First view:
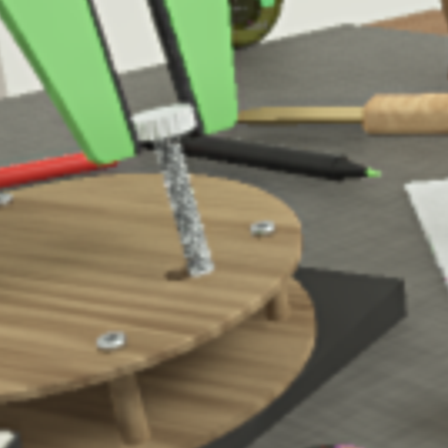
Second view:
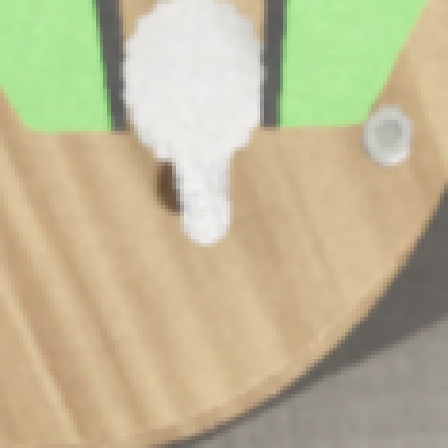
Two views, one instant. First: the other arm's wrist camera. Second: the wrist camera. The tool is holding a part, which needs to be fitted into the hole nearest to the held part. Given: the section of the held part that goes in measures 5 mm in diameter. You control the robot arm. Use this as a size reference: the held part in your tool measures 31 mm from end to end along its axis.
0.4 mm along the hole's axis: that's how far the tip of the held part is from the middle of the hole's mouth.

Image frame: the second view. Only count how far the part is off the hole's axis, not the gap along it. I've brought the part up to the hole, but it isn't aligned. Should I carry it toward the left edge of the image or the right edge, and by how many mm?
The left edge, 2.7 mm
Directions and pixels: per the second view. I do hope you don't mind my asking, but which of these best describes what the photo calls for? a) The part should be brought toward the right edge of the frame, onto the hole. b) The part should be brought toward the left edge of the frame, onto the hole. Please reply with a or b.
b
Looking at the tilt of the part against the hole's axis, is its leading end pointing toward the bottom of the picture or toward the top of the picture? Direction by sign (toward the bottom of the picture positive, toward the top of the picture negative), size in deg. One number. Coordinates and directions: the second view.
8
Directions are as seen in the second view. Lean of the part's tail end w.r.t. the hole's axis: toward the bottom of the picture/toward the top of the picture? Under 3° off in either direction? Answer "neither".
Up
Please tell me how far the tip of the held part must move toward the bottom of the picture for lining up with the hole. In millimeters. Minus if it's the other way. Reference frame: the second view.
-3.6
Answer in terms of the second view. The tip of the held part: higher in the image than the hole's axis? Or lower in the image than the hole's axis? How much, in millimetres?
3.6 mm lower
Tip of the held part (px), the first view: (201, 271)
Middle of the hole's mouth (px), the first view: (180, 273)
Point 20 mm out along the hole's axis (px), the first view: (159, 176)
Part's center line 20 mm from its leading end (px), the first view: (174, 171)
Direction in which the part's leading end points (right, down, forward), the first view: [0.18, 0.91, 0.37]
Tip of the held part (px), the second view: (206, 219)
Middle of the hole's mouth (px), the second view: (181, 182)
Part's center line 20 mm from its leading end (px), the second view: (198, 132)
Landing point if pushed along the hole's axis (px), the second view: (206, 220)
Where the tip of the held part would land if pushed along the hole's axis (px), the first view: (201, 274)
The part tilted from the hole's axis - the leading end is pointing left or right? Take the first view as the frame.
Right
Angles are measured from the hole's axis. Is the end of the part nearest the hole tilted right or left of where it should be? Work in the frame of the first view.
right
